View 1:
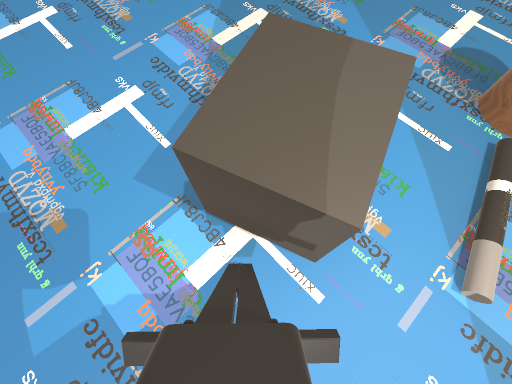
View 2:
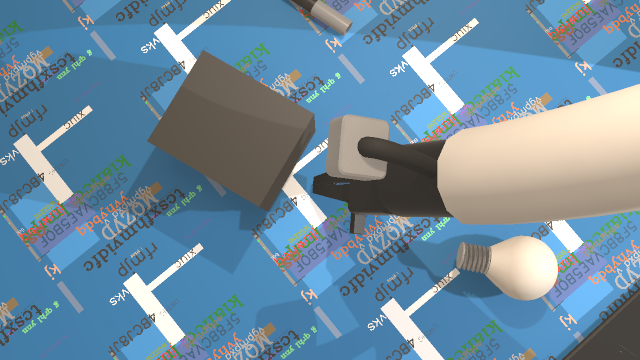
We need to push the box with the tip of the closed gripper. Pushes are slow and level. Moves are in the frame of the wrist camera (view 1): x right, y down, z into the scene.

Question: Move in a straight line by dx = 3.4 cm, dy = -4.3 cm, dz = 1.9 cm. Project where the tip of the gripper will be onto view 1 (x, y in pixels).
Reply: (286, 203)

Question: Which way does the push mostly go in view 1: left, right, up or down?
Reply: up

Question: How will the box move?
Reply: It slides, and turns counterclockwise by about 10° (seen from above).

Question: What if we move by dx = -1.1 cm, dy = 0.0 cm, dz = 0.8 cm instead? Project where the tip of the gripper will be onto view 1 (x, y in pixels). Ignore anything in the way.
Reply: (226, 263)

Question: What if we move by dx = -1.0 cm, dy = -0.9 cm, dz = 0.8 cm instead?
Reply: (227, 251)

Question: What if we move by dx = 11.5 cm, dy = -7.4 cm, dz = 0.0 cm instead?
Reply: (406, 159)
